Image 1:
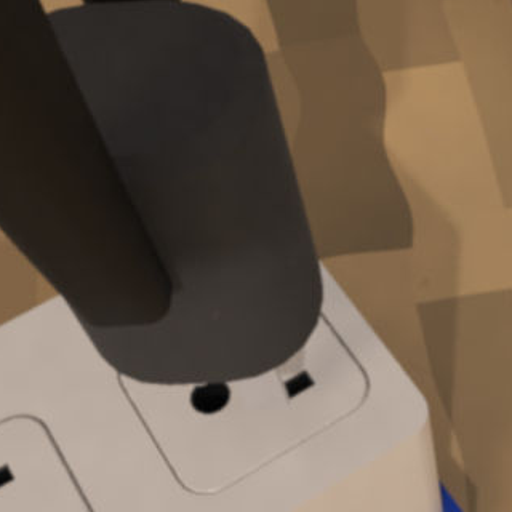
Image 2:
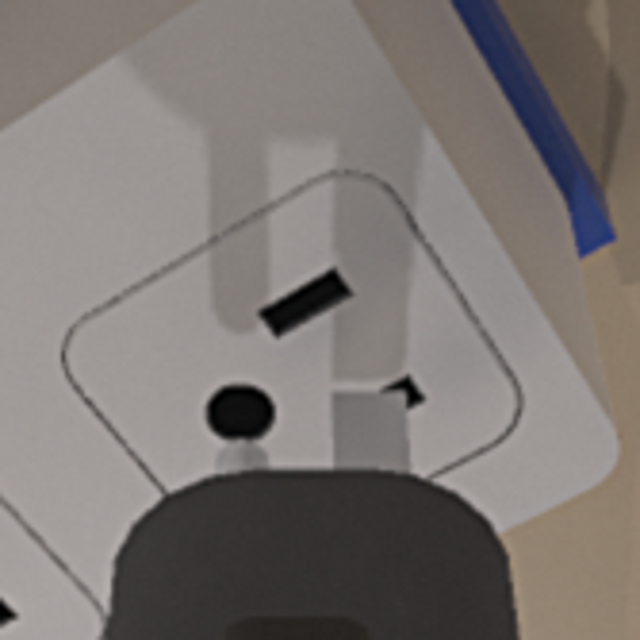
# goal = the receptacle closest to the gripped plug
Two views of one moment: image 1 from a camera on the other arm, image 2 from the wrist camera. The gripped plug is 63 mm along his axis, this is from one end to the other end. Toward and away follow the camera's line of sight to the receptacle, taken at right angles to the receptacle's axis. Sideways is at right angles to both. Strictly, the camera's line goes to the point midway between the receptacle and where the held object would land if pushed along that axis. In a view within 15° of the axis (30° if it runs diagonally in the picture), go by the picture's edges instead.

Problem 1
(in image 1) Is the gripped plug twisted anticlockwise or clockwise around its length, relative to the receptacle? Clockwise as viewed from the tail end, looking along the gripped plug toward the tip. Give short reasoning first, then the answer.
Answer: Across its tip, its midline runs from (186, 374) to (291, 369)
Matched to the receptacle, that would run from (192, 399) to (284, 346)
So it's rolled about 32° clockwise
=> Clockwise
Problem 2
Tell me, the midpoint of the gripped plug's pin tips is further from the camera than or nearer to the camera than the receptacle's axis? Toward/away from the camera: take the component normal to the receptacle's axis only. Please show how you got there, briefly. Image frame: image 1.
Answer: Image 1: tip at (238, 372), receptacle at (242, 377)
Image 2: tip at (308, 458), receptacle at (294, 383)
Let g be the gap along the axis, d the offset away from image 1's camera, and s the offset to the right in image 1
s ≈ -0.2 mm
In image 1 it looks 1.0 mm out along the axis: 0.54 g + 0.84 d = 1.0
In image 2 it looks 6.5 mm out along the axis: 0.55 g - 0.77 d - 0.33 s = 6.5
Solving: g = 7.0 mm, d = -3.3 mm
=> Nearer
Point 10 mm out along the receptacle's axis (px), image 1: (228, 345)
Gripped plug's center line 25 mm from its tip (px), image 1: (198, 280)
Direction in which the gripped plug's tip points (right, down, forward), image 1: [0.04, 0.50, 0.86]
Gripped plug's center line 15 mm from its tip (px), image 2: (310, 565)
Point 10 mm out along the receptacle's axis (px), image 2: (295, 448)
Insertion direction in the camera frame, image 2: [0.00, -0.70, 0.71]
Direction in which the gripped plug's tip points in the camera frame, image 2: [0.00, -0.70, 0.71]
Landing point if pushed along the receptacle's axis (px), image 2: (307, 413)
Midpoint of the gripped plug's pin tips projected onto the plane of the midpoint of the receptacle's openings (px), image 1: (248, 394)
